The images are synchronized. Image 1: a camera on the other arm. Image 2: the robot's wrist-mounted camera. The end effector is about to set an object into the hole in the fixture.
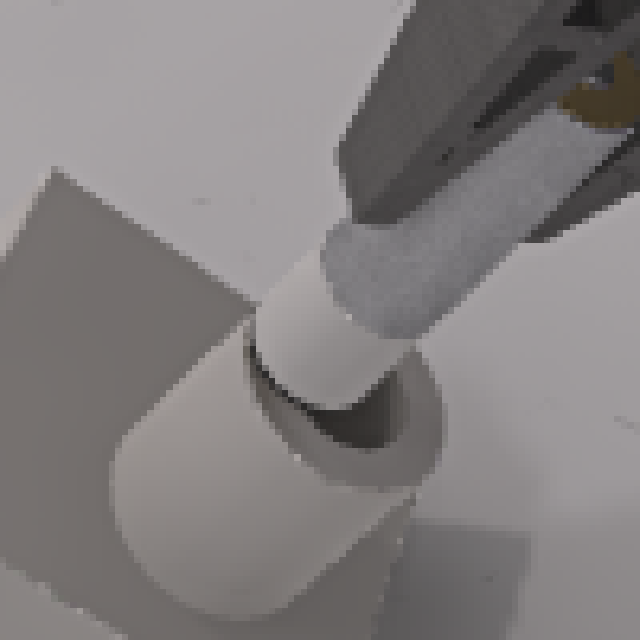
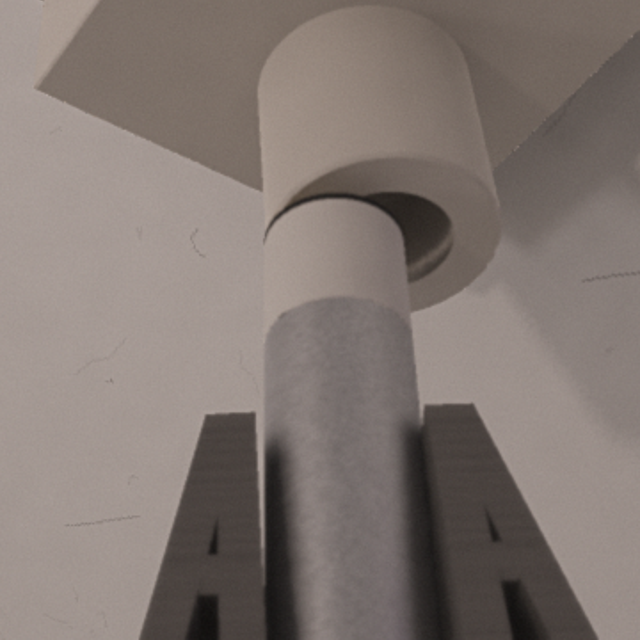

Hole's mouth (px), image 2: (384, 241)
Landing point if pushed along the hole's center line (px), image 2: (332, 227)
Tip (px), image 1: (307, 354)
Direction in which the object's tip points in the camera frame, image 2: [-0.01, -0.71, 0.71]

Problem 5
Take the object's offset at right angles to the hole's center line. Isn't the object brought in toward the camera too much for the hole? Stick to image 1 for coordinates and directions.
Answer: Yes

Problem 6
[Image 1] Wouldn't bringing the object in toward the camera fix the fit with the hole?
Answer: No
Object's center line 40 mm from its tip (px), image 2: (350, 587)
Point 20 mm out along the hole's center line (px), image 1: (461, 280)
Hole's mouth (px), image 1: (347, 386)
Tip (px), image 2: (333, 239)

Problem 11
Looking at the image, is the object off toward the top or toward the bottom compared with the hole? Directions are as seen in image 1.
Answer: It's off toward the top of the image.

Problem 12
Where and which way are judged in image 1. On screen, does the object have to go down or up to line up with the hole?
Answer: Down
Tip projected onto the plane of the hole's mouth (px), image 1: (297, 363)

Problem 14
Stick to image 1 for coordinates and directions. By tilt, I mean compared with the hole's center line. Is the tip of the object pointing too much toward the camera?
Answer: No

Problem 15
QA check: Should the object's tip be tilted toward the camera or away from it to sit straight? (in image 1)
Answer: The tip should be tilted 2° toward the camera.
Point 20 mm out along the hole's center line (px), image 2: (406, 392)
